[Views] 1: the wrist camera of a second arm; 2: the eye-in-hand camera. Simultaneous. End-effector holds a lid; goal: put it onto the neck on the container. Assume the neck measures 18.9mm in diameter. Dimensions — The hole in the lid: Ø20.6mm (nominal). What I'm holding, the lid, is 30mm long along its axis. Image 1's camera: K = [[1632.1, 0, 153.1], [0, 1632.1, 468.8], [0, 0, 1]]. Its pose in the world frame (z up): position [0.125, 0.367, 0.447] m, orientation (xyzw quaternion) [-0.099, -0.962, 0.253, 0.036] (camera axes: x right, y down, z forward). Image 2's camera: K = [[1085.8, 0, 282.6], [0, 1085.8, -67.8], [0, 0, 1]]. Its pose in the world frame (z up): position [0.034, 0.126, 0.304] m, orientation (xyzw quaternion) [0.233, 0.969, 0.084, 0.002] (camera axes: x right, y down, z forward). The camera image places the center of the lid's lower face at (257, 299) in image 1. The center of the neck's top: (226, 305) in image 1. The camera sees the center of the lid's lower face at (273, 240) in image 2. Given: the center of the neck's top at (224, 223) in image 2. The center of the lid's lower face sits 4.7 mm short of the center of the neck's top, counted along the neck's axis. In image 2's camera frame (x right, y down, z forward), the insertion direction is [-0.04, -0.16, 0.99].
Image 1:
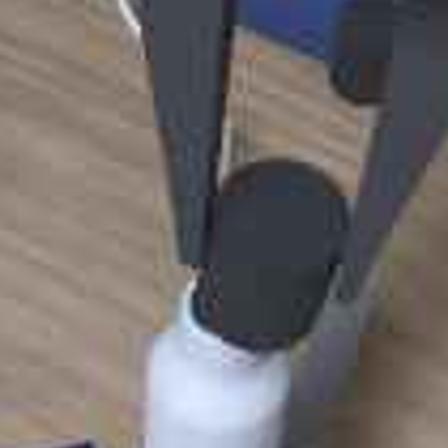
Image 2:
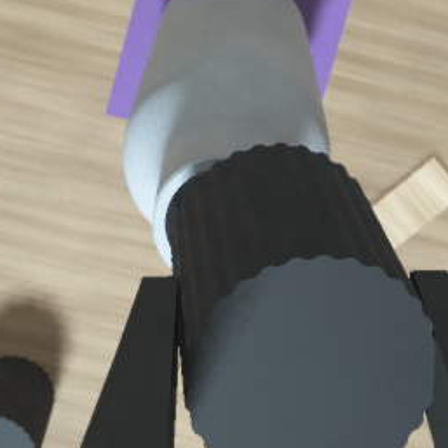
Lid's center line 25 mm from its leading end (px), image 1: (280, 228)
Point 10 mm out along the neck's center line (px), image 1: (229, 276)
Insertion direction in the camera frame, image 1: [-0.02, 0.49, 0.87]
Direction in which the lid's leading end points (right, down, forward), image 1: [-0.12, 0.45, 0.89]
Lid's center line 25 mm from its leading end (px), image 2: (305, 349)
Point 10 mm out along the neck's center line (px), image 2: (222, 259)
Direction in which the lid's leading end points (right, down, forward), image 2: [-0.14, -0.18, 0.97]
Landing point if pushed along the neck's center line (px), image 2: (272, 224)
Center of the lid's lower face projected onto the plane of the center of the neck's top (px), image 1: (255, 312)

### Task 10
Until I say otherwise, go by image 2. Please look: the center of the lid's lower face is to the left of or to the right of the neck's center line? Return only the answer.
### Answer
Right

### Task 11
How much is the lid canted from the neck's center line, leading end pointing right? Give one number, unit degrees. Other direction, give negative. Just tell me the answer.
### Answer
-6

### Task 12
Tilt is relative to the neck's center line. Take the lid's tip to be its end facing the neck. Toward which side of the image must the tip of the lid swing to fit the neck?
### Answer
Right

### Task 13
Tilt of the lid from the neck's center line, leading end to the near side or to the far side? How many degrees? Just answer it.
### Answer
Near side, 1°

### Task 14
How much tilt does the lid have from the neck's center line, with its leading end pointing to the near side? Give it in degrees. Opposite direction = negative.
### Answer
1

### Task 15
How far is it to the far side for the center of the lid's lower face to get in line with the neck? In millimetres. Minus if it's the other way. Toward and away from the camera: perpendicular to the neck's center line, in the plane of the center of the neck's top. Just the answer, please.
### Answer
0

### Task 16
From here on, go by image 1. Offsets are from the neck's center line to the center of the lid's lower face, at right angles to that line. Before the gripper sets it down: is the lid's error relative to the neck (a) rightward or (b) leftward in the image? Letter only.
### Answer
a

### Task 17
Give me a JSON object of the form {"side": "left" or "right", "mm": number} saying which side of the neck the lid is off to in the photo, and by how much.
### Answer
{"side": "right", "mm": 6}

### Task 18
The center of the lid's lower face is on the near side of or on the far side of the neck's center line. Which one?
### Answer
Near side

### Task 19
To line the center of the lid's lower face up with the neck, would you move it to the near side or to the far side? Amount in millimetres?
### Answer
Far side, 1 mm

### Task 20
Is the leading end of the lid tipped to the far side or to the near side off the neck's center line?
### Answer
Far side

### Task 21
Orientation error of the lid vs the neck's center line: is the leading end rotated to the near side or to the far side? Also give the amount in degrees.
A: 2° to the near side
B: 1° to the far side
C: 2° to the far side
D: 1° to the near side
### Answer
C
